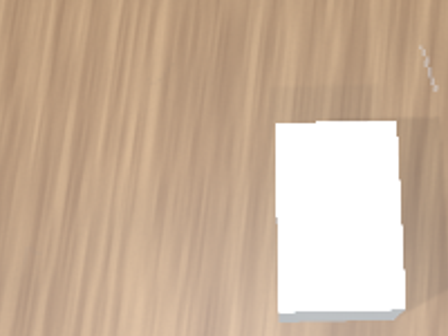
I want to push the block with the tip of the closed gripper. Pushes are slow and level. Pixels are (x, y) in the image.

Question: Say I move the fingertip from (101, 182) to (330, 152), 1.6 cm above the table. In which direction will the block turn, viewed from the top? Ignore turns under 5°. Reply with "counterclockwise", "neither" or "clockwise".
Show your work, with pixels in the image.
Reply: In the image, it goes mostly right.
The center of mass is at (336, 224). Projected to the push's height, it's at (337, 219).
The push's line passes above the center of mass.
Pushing right, above the center of mass, turns it clockwise.
Answer: clockwise
